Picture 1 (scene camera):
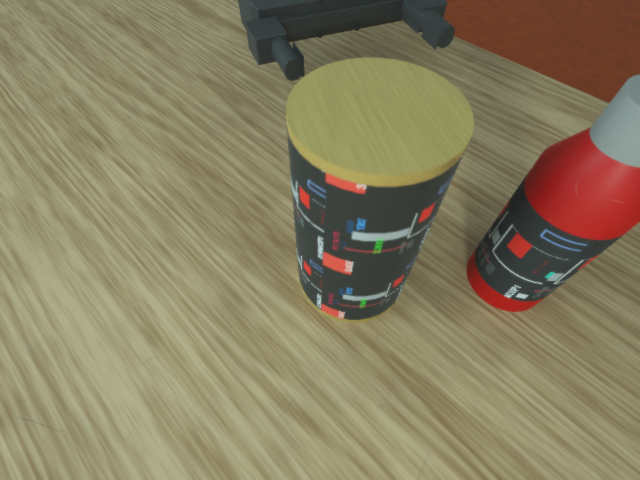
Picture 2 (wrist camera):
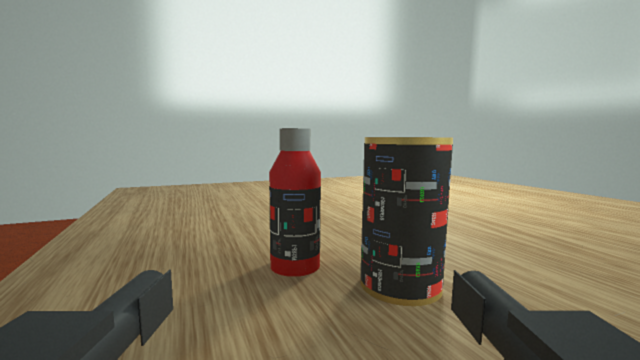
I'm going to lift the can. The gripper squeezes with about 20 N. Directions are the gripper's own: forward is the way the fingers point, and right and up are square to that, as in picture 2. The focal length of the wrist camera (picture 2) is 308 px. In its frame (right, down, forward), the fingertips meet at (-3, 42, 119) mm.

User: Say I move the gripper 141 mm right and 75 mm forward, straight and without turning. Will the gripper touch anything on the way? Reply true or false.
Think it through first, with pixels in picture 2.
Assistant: Path of the gripper's tip: (313, 289) to (534, 232)
Height above the table: 63 mm to 63 mm
Nothing is in the way.
Answer: false

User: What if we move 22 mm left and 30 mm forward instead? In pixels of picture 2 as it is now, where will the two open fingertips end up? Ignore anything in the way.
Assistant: (154, 258) and (379, 259)

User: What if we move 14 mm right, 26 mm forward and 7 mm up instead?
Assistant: (227, 248) and (458, 249)

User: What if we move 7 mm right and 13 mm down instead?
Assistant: (192, 321) and (466, 321)

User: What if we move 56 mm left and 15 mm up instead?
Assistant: (17, 251) and (307, 252)
